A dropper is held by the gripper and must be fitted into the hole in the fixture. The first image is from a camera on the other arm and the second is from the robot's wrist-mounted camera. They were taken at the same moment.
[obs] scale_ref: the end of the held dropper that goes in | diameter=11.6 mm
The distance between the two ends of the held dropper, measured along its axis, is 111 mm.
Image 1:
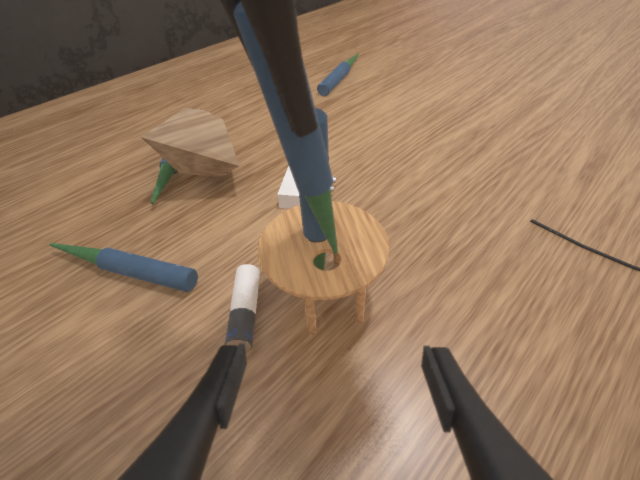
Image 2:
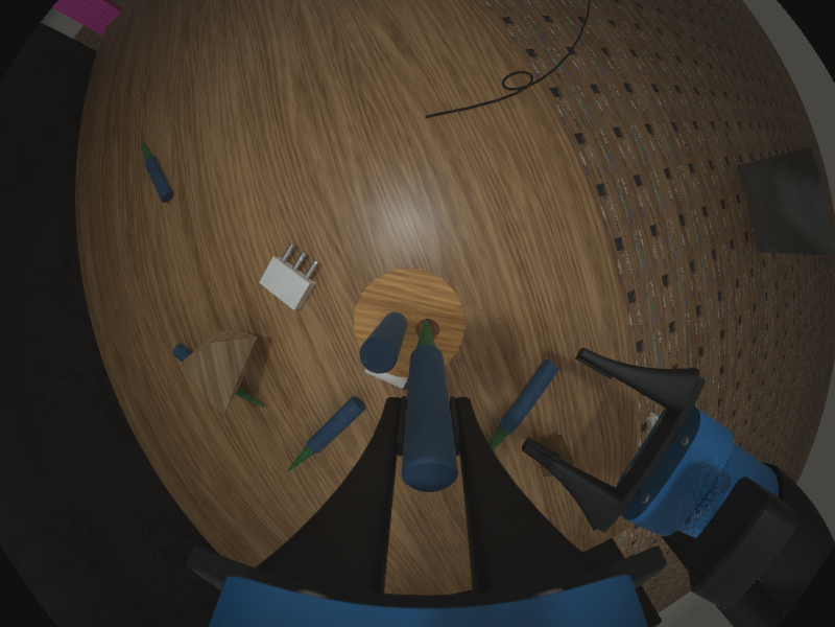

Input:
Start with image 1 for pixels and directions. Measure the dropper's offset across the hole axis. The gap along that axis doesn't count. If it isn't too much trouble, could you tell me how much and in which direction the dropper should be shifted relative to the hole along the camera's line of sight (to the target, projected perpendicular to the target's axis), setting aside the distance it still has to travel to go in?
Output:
3.3 mm toward the camera

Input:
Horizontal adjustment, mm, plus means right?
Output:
-4.5 mm

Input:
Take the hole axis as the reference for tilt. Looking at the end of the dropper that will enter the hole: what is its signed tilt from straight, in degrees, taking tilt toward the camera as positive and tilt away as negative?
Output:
-5°

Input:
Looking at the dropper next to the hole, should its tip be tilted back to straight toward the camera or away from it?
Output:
Its tip should be tilted back toward the camera.

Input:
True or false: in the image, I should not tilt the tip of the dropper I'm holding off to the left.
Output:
False

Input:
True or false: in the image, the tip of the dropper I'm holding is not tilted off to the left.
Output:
True
